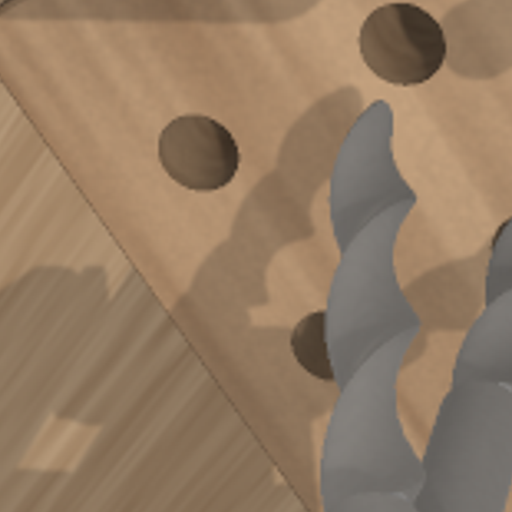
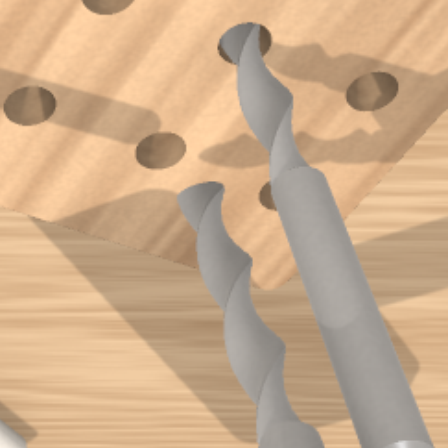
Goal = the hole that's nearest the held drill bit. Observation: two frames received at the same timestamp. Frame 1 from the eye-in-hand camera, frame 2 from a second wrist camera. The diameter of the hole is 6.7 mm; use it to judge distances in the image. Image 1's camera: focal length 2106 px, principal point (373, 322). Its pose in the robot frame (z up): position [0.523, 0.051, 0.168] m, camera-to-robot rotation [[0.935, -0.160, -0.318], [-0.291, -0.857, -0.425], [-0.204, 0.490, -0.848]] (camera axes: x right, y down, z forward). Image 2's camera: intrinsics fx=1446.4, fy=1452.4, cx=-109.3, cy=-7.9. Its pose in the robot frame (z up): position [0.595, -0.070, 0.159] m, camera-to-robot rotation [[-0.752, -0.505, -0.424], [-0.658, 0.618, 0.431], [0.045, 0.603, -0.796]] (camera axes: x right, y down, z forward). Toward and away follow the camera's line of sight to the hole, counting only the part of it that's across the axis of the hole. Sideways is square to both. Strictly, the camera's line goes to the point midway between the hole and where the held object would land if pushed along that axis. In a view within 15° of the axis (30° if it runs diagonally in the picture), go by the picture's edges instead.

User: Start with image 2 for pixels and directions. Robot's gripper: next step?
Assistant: Tilt the held drill bit's rear end 12° away from the viewer, pivoting on its leading end. Shift the held drill bit 3.4 mm to the left. Then slide it straight in.
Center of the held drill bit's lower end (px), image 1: (373, 136)
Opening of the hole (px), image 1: (402, 44)
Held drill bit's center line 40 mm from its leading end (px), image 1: (373, 480)
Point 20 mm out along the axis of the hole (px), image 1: (345, 157)
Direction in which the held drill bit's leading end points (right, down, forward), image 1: [0.00, -0.56, 0.83]
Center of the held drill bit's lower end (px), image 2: (200, 192)
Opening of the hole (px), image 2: (160, 151)
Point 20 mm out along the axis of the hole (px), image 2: (192, 266)
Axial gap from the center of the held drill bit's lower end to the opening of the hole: 9.3 mm
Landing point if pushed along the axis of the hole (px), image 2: (185, 141)
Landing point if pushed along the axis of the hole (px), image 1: (397, 85)
